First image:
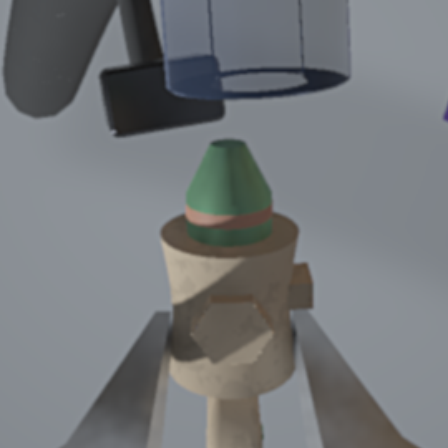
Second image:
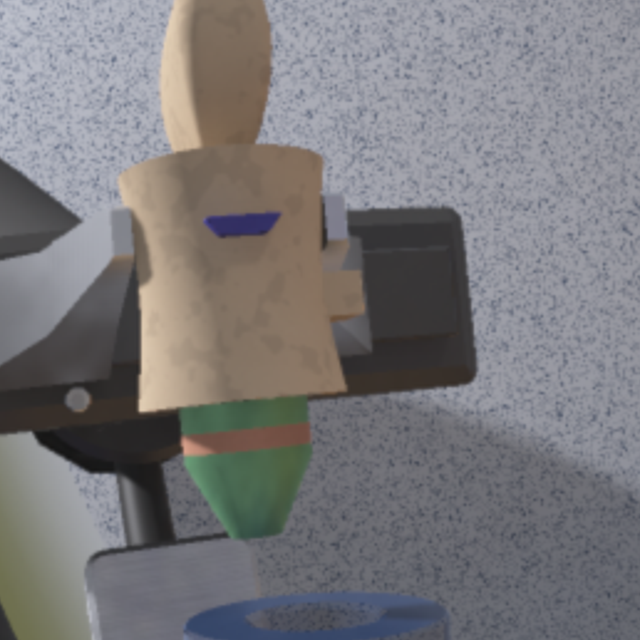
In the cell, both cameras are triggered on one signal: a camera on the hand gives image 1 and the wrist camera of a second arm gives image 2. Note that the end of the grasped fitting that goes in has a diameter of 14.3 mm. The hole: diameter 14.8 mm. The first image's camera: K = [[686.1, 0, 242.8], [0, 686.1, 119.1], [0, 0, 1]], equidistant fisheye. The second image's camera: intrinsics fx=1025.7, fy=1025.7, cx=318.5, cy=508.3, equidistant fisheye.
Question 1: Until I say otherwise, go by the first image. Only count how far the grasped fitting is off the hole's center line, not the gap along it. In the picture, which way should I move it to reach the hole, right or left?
right

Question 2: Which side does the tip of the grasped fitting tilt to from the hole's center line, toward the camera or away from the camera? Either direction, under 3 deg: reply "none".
none

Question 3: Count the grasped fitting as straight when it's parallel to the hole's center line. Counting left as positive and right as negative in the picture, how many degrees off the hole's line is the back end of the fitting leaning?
3°

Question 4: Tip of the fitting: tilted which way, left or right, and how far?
3° to the right

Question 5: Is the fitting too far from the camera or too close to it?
Too close to the camera, by 3 mm.

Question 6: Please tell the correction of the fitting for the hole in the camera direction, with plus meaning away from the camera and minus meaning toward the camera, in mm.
+3 mm

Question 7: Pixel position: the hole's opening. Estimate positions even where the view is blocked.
(258, 81)

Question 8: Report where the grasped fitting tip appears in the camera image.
(228, 143)

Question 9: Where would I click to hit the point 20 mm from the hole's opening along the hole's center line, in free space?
(265, 197)

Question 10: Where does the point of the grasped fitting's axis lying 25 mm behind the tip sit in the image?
(230, 283)

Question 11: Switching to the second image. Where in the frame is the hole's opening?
(315, 615)

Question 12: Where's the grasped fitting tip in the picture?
(256, 535)

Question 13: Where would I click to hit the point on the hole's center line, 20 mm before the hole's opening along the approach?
(306, 436)

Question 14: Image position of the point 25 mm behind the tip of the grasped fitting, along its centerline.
(234, 313)

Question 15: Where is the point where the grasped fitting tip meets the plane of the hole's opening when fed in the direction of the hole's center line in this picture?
(261, 615)

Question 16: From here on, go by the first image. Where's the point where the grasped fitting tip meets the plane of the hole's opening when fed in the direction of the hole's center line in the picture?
(224, 86)

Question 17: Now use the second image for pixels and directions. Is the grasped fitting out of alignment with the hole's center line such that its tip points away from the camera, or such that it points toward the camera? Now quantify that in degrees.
0 deg

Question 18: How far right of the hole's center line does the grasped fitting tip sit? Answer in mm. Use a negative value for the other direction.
-6

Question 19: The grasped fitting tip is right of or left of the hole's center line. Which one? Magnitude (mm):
Left, 6 mm
